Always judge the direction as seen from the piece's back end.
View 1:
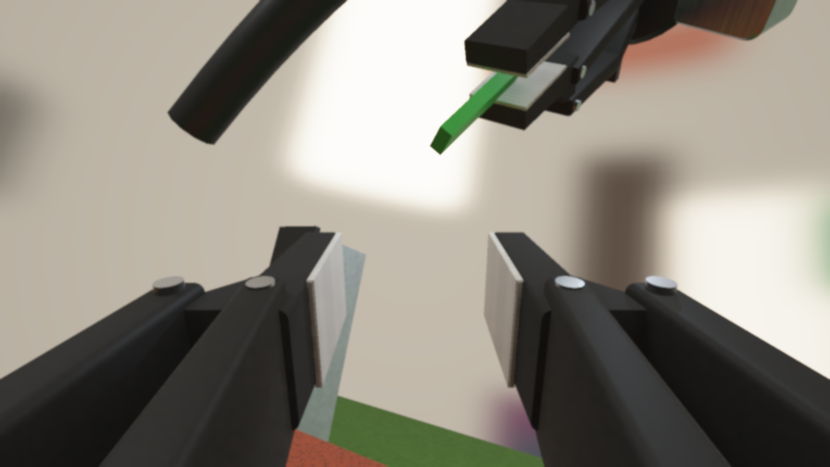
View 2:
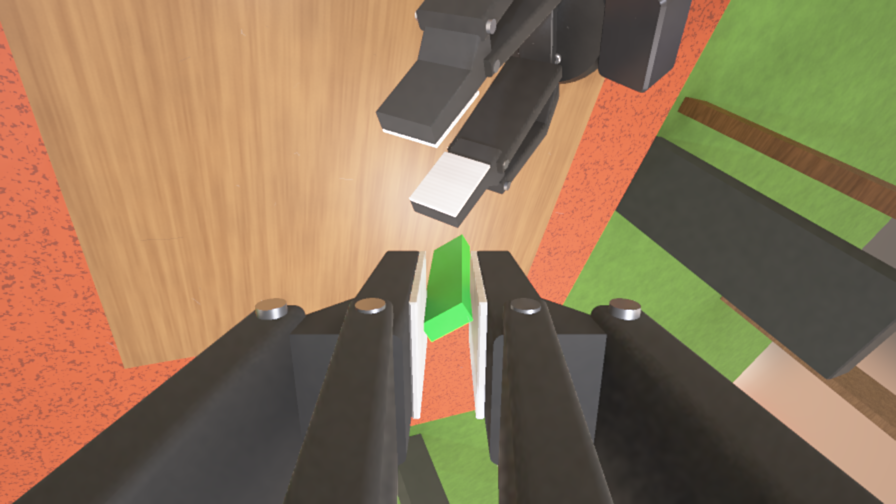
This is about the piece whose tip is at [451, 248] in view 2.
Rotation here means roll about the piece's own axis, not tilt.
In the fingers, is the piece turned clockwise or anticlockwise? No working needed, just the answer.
anticlockwise
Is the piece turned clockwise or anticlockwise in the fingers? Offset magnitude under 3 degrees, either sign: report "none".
anticlockwise
